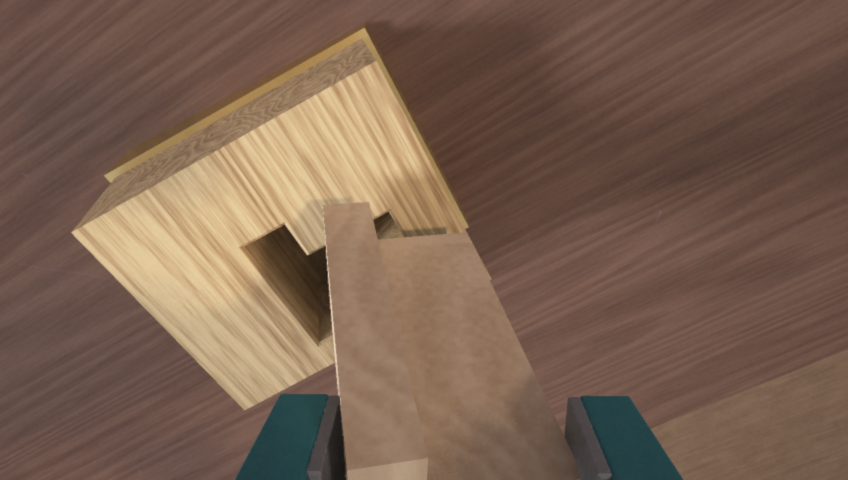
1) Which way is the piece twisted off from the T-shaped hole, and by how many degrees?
Clockwise, 27°

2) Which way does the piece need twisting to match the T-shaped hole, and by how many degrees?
Counterclockwise, 27°

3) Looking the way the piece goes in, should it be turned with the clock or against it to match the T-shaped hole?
Against it

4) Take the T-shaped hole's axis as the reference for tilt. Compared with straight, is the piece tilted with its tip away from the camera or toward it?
It's tilted with its tip toward the camera.

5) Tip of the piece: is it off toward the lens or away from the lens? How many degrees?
Toward the lens, 6°

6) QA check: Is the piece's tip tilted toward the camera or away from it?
The tip is tilted 6° toward the camera.

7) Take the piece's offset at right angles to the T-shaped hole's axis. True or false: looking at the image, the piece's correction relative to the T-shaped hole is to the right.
False

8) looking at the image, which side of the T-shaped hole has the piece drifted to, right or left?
right

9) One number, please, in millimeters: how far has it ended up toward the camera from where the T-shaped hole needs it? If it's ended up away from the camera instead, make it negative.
+4 mm

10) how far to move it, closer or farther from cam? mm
farther, 4 mm
